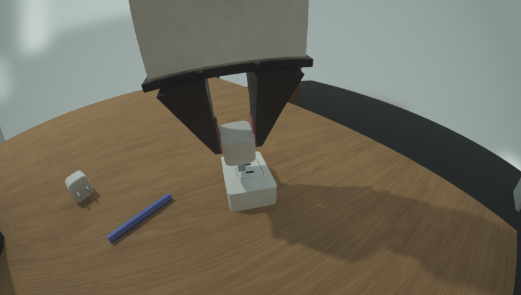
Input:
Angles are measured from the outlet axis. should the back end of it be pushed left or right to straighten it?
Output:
right
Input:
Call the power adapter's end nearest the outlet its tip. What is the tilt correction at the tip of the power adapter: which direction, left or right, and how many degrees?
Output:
Left, 2.3°
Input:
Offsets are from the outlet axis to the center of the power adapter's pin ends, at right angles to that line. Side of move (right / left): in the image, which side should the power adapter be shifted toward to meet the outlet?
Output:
Right
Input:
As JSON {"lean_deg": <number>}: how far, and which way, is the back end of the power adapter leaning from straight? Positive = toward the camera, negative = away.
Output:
{"lean_deg": 14.5}
